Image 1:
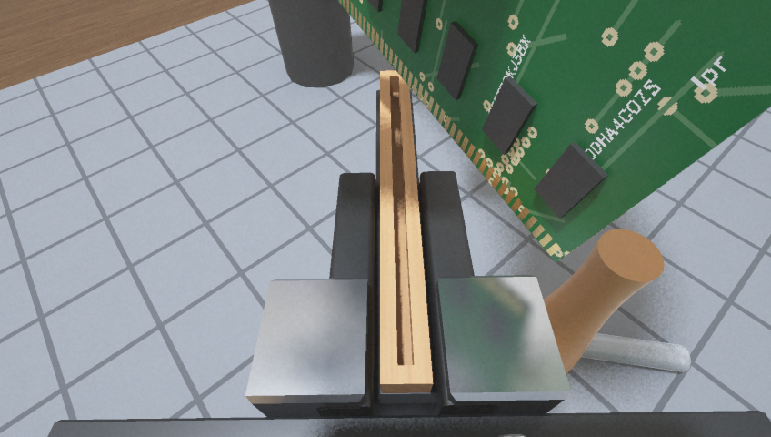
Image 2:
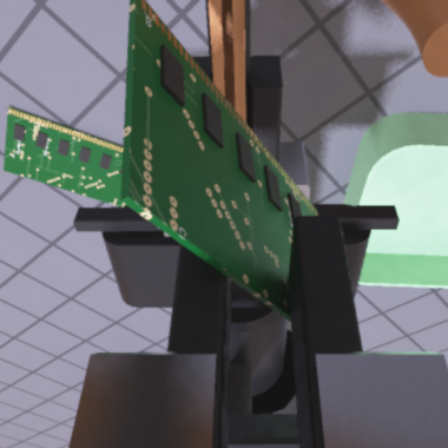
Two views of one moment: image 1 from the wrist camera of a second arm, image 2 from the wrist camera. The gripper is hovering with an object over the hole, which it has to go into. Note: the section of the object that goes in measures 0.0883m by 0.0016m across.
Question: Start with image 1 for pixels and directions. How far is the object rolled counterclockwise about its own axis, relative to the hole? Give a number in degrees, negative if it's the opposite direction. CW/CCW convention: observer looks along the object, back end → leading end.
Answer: 31
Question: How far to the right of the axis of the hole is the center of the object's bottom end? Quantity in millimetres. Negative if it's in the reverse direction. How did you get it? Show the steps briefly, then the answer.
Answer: Leading end at (421, 97), hole at (398, 178)
Gap along the axis ≈ 18.6 mm
Pushed straight in, it lands at (417, 158)
Its miss has a component of 18.0 px right
Scale that way ≈ 3.93 px/mm
Offset = 18.0 / 3.93 = 4.6 mm
Answer: 4.6
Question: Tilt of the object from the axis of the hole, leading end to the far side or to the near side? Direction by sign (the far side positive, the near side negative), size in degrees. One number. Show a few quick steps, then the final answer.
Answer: If it were straight, the object would be seen about 55° from end-on
It's seen about 46° from end-on
Its back end leans 55 - 46 = 9° to the near side, so its leading end points to the far side
Answer: 9
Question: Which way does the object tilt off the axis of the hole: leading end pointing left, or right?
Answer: Left
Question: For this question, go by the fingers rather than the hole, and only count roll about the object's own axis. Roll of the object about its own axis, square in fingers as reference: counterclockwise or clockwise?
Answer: Counterclockwise
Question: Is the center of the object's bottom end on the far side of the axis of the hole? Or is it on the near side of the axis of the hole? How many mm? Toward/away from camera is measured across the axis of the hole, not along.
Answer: 7.3 mm to the far side
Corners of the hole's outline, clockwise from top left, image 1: (389, 77), (398, 77), (413, 359), (397, 360)
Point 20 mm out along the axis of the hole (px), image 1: (399, 112)
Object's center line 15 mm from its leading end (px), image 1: (434, 36)
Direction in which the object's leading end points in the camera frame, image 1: [-0.08, 0.46, 0.89]
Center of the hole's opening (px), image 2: (230, 114)
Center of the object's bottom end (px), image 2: (247, 128)
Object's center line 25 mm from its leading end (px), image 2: (256, 201)
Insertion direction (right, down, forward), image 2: [0.01, -0.77, 0.63]
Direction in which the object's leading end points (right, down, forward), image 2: [-0.09, -0.86, 0.49]
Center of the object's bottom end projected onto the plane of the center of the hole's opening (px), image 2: (247, 92)
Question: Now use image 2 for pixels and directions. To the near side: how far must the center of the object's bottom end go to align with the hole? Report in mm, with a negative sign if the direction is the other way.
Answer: -7.2
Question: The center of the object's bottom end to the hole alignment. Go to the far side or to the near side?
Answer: Far side
